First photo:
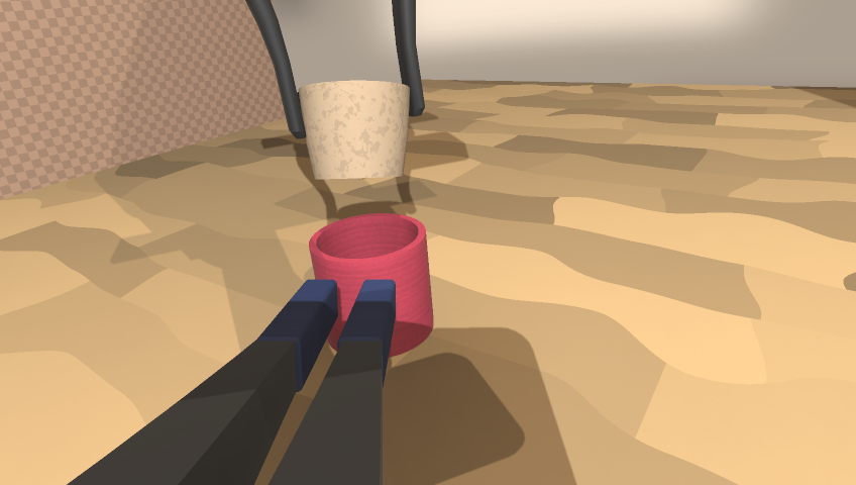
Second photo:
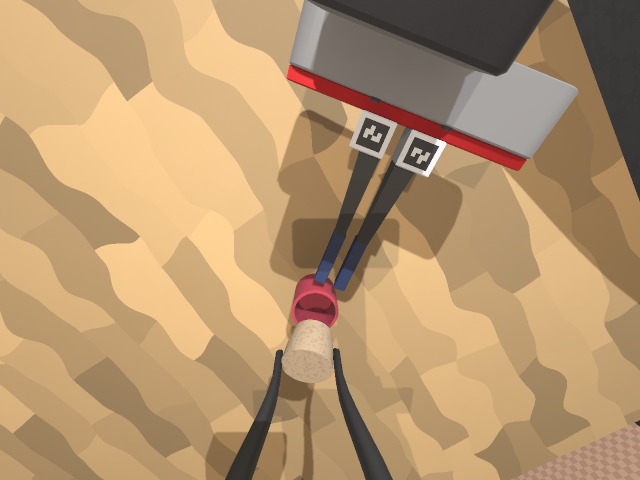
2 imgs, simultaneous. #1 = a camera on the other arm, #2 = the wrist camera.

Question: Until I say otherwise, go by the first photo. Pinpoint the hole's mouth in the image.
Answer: (367, 235)

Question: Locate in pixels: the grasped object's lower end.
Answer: (359, 177)

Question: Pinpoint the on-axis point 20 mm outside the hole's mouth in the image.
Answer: (357, 162)

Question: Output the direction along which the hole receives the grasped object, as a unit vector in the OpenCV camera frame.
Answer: [0.08, 0.90, 0.42]

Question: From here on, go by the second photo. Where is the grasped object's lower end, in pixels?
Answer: (313, 333)

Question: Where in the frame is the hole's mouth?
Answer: (315, 311)

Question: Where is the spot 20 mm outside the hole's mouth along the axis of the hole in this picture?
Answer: (314, 329)

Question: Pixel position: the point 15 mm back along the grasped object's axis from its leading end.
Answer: (308, 354)

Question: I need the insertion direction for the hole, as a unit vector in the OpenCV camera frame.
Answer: [-0.01, -0.25, 0.97]

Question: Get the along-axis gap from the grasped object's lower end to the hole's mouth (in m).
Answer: 0.014 m

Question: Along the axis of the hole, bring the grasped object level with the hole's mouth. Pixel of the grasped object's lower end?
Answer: (313, 320)

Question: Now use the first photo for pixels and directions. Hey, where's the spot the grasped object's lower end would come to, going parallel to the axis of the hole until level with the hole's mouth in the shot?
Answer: (366, 226)

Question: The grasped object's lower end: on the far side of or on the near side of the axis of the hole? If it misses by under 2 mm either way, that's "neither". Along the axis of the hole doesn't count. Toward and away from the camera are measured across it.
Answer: far side

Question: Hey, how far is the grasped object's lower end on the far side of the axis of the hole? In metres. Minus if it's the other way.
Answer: 0.006

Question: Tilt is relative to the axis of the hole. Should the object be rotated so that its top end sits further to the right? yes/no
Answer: no

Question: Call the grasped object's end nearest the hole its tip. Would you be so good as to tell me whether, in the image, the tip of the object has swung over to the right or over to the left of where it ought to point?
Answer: It has swung 5° over to the left.

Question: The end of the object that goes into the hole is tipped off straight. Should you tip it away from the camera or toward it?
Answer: away

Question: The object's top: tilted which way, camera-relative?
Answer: Away from the camera.

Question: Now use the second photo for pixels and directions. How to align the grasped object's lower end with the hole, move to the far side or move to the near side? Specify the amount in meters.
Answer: near side, 0.006 m
